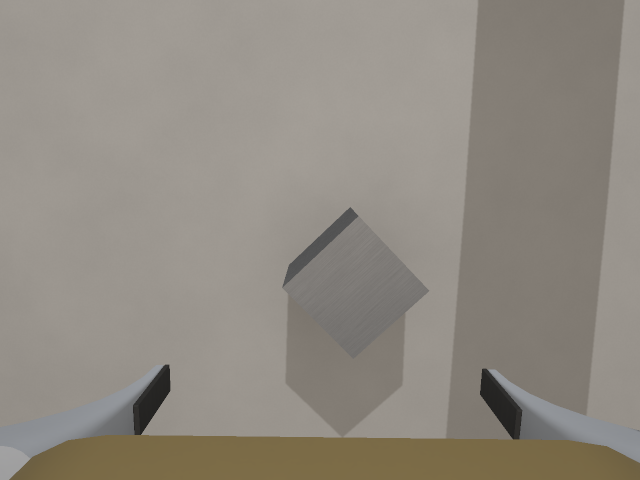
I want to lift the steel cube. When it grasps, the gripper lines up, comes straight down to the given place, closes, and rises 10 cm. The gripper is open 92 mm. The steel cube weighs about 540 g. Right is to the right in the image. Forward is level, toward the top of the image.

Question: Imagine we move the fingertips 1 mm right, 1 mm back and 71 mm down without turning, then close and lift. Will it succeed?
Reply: No.

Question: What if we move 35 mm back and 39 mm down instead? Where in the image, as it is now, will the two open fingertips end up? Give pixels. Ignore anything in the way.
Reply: [209, 412] and [437, 415]

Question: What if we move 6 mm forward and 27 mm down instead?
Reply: [195, 324] and [452, 328]

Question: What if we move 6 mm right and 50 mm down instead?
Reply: [226, 318] and [447, 321]

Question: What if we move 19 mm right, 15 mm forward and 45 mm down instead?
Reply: [256, 286] and [487, 290]
